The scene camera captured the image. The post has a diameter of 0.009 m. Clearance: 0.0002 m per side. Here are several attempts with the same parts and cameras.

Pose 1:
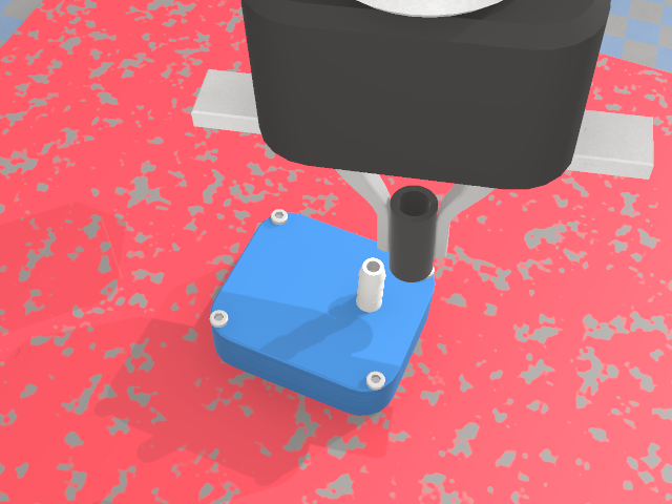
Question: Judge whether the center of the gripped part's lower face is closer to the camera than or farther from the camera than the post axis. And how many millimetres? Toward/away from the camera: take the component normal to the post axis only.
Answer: closer, 5.4 mm
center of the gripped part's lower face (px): (410, 264)
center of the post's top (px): (373, 266)

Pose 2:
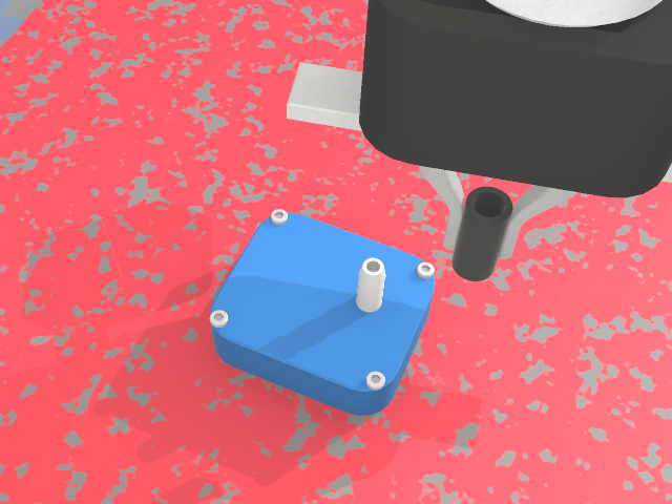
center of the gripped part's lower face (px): (473, 264)
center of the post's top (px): (373, 266)

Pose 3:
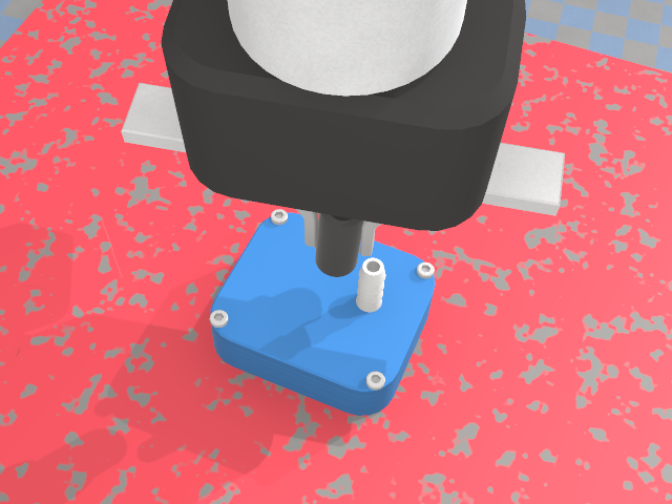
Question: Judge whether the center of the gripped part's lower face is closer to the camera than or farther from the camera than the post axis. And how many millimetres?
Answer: farther, 1.1 mm
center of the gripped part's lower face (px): (336, 259)
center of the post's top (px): (373, 266)

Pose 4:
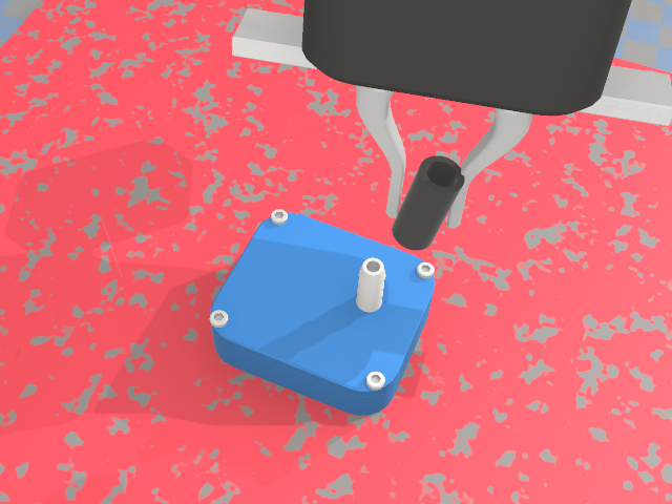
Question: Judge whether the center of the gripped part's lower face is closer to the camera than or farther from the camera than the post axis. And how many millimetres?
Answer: farther, 5.2 mm
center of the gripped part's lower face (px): (412, 232)
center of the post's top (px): (373, 266)

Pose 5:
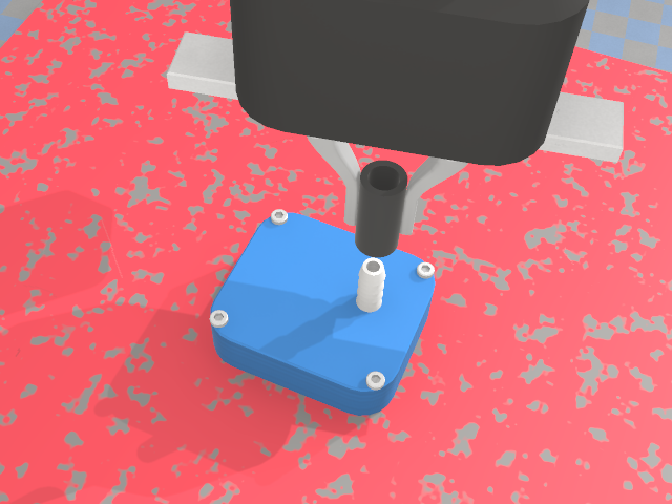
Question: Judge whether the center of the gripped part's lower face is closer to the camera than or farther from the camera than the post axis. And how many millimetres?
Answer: 0.0 mm
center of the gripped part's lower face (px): (376, 240)
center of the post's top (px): (373, 266)

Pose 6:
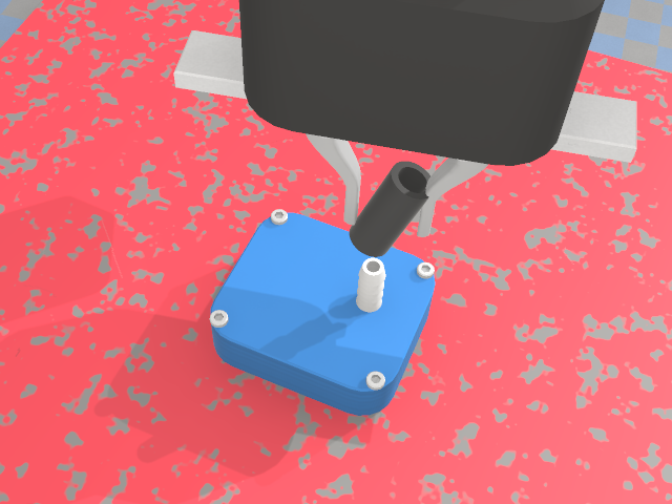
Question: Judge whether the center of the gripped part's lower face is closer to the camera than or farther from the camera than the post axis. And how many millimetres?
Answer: closer, 2.0 mm
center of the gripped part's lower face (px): (369, 239)
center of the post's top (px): (373, 266)

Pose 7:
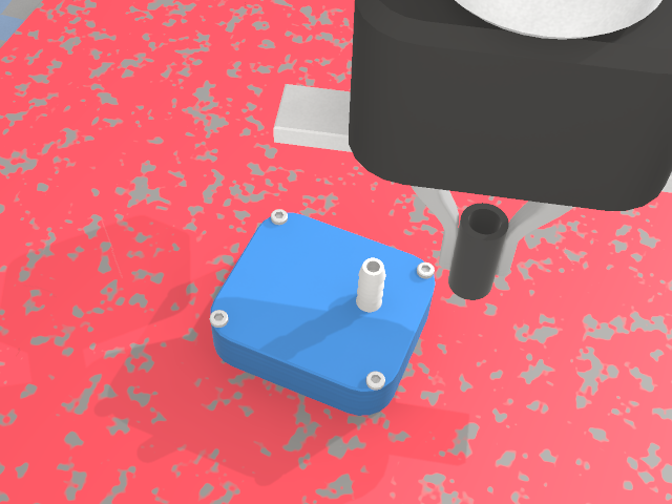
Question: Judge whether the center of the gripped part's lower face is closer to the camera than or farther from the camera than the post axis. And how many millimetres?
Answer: closer, 6.1 mm
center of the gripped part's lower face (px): (470, 282)
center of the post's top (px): (373, 266)

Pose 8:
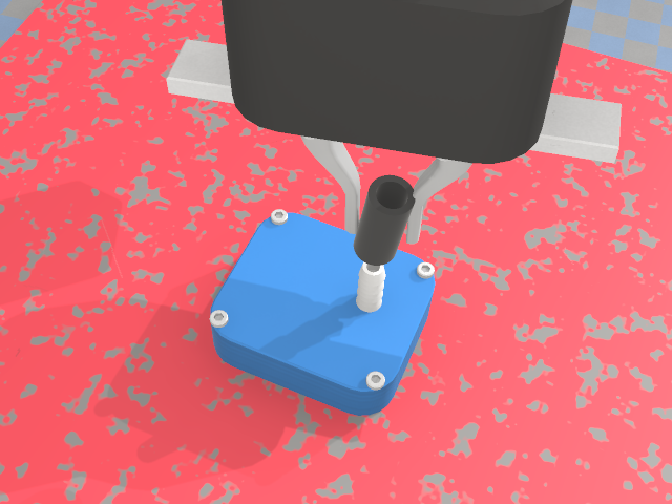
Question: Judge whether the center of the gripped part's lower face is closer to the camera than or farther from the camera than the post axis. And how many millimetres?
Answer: closer, 1.4 mm
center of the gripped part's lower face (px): (375, 246)
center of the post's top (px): (373, 266)
